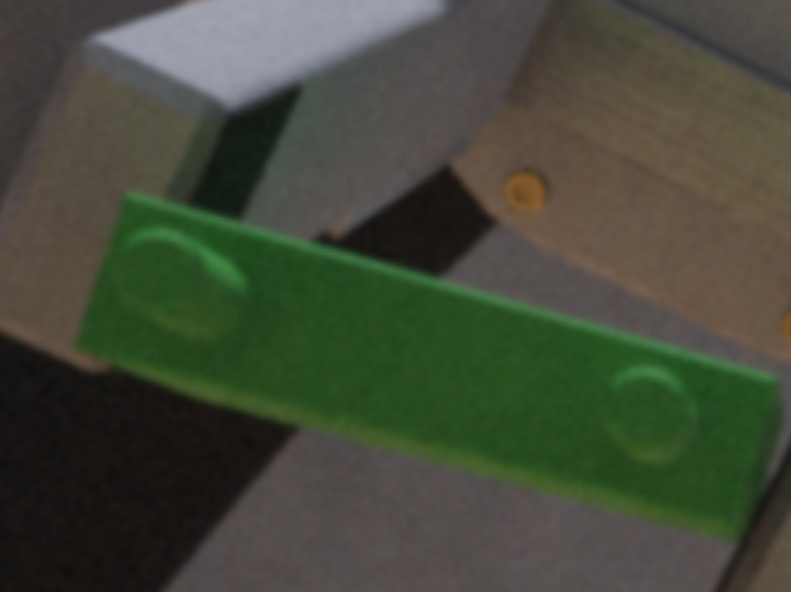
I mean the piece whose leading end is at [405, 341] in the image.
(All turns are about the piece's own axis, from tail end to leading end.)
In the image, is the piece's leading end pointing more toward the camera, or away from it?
Toward

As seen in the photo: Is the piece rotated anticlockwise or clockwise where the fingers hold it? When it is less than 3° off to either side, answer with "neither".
Anticlockwise

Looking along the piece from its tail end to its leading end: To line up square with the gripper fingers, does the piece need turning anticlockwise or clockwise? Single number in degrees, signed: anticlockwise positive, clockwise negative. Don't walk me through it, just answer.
10

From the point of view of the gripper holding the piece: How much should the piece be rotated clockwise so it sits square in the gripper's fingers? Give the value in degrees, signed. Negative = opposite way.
-10

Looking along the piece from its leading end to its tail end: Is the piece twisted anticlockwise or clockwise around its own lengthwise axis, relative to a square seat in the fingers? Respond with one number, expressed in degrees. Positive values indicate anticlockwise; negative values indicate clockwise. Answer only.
10
